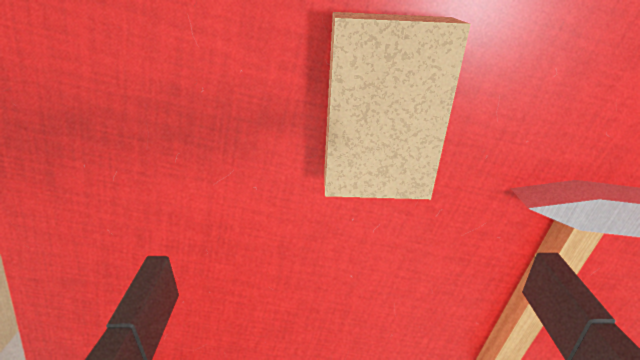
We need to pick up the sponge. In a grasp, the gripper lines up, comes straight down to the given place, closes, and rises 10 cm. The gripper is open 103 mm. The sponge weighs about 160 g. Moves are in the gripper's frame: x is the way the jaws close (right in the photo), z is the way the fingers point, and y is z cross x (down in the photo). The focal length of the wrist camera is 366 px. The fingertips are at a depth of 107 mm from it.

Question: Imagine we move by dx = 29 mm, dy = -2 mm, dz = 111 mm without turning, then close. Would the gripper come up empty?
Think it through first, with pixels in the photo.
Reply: Open fingertips: [294, 126] and [481, 125]
Their height above the table: 34 mm
Way in: clear.
Between the pads: nothing. They close 5 mm short of it.
Answer: Yes.

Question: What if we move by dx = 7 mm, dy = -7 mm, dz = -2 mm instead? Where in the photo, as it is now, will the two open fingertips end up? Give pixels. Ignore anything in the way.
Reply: [194, 262] and [565, 259]

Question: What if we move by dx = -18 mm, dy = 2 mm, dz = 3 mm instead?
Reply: [120, 274] and [462, 271]
